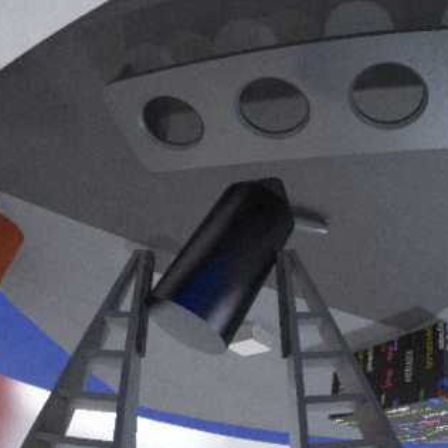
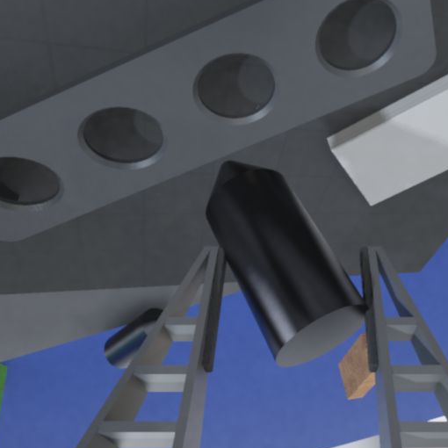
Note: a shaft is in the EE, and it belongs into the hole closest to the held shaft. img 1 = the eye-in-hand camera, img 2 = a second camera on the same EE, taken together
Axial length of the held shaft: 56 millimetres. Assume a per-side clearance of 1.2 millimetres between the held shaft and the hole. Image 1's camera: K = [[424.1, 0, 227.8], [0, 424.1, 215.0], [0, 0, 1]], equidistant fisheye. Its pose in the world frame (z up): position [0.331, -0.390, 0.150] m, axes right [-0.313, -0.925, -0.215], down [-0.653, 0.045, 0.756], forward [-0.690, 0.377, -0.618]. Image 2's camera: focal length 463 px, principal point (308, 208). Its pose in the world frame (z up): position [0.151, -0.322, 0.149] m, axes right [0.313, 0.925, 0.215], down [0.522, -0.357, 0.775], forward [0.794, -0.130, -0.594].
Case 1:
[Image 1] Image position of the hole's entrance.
(271, 109)

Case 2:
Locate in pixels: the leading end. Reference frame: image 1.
(276, 182)

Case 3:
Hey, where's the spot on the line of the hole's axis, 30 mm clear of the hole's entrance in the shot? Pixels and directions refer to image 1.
(258, 163)

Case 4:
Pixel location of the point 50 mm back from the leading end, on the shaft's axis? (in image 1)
(195, 309)

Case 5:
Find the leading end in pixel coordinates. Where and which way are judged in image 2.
(228, 166)

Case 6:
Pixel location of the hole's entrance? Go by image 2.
(237, 91)

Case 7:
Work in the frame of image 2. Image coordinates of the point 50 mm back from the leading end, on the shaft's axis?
(311, 314)

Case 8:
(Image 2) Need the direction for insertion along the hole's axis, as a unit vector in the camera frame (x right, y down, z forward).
[-0.22, -0.77, 0.59]

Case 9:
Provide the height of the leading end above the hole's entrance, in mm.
35.0 mm

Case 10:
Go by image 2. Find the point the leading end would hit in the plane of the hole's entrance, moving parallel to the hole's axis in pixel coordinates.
(216, 89)

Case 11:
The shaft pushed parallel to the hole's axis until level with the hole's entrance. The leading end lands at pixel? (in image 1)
(289, 116)

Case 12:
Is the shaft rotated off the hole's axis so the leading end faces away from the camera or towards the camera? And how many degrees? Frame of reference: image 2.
Towards, 1°

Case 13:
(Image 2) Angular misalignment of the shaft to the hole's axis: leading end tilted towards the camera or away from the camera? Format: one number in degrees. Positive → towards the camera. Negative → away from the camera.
+1

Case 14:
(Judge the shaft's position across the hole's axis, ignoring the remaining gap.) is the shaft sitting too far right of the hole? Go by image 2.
no

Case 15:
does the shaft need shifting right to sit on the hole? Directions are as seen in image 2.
yes

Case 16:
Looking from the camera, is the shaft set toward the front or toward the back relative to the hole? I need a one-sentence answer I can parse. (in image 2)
It is set toward the front.

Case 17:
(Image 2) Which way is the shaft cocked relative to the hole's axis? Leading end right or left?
Left

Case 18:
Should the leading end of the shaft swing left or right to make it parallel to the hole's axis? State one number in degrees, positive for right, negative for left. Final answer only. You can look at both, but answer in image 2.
+15

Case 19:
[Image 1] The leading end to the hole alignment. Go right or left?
Left

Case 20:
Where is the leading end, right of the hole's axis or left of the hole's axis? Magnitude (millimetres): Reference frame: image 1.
Right, 7.0 mm
